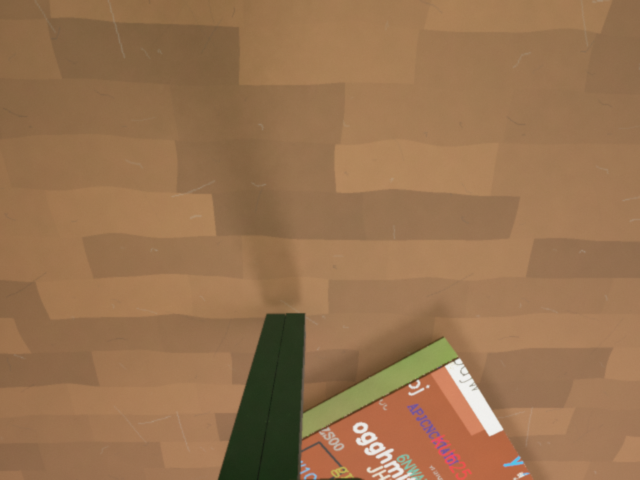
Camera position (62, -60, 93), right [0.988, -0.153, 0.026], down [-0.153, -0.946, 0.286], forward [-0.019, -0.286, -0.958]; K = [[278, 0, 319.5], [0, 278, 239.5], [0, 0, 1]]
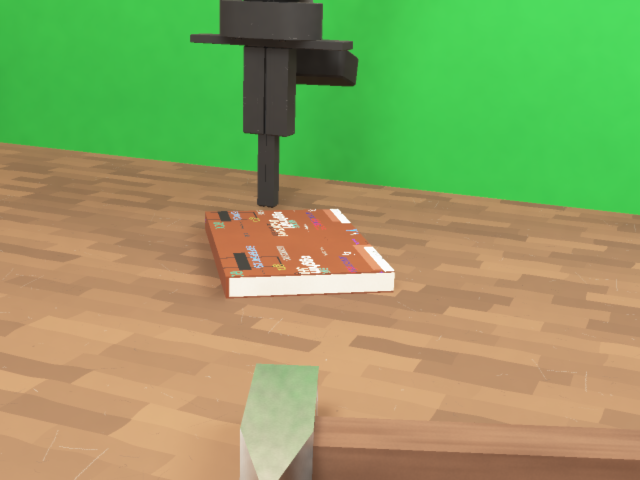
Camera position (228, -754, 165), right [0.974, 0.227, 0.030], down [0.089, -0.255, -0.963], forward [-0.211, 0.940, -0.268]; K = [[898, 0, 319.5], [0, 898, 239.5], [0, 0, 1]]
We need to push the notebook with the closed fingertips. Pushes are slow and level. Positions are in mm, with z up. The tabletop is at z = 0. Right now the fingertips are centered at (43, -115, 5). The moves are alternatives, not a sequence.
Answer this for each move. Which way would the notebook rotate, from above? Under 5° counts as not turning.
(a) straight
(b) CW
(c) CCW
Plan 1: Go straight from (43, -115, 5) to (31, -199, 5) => c
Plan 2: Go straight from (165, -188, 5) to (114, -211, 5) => a
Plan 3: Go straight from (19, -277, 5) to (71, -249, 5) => c
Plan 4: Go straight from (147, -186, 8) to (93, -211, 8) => c
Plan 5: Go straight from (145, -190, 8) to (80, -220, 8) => c
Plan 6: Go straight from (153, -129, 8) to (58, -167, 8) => c
